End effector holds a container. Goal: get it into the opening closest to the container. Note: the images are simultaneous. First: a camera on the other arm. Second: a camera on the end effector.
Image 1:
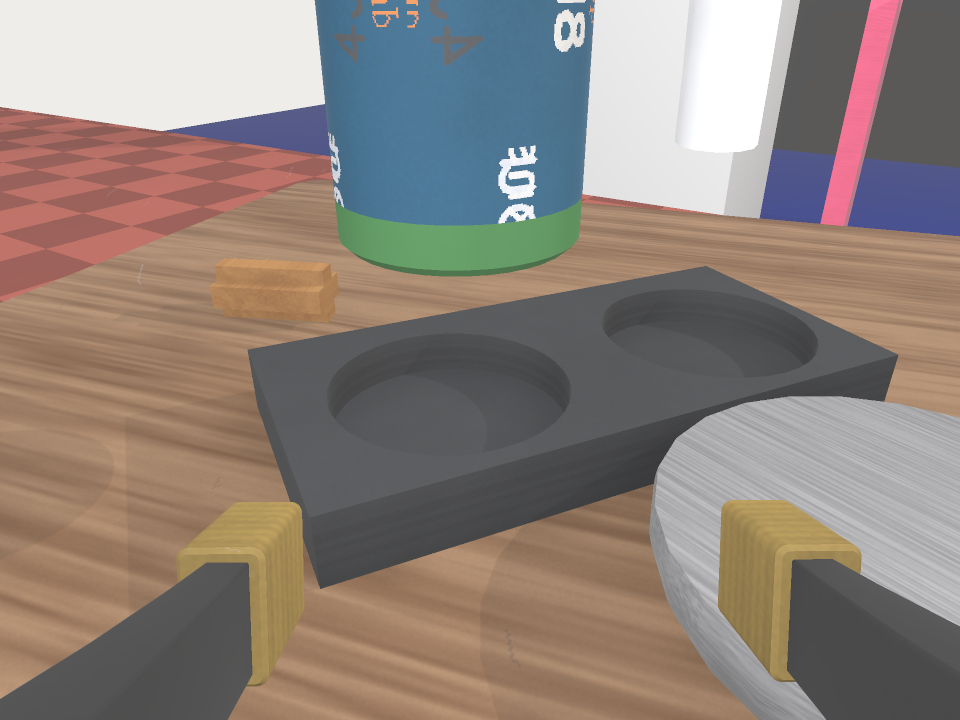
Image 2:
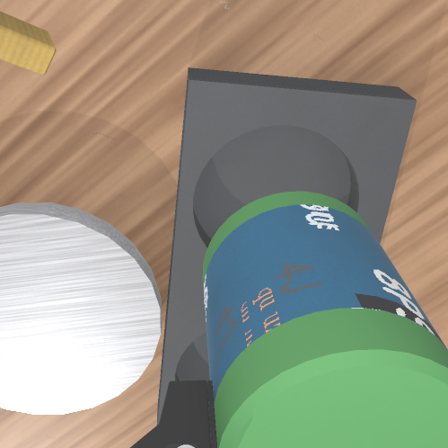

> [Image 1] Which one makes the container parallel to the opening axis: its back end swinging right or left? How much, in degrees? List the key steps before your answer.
Leading end at (459, 237)
30 mm back along its center line: (457, 97)
If it were straight, that would be at (457, 97)
The difference has a component of 0.0 px right
At about 4.84 px/mm, that's 0.0 / 4.84 = 0.0 mm
Its back end leans asin(0.0 / 30) = 0° that way
So: 0 degrees
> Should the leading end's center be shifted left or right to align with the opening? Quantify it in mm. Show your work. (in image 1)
Leading end at (459, 237), opening at (449, 385)
Gap along the axis ≈ 38.5 mm
Pushed straight in, it lands at (462, 385)
Its miss has a component of 12.9 px right
Scale that way ≈ 3.96 px/mm
Offset = 12.9 / 3.96 = 3.3 mm
So: Left, 3.3 mm
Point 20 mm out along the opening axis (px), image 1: (447, 312)
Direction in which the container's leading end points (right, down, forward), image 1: [0.00, 0.88, 0.47]
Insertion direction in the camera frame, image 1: [0.00, 0.88, 0.47]
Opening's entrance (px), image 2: (276, 205)
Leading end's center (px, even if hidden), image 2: (289, 267)
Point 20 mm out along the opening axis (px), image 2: (285, 231)
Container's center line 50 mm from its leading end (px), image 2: (327, 384)
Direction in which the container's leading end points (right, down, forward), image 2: [-0.04, -0.41, 0.91]
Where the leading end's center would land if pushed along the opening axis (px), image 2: (270, 211)
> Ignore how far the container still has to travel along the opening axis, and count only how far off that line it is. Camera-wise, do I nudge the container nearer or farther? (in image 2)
nearer
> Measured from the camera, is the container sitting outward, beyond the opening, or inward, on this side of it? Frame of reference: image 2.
Outward
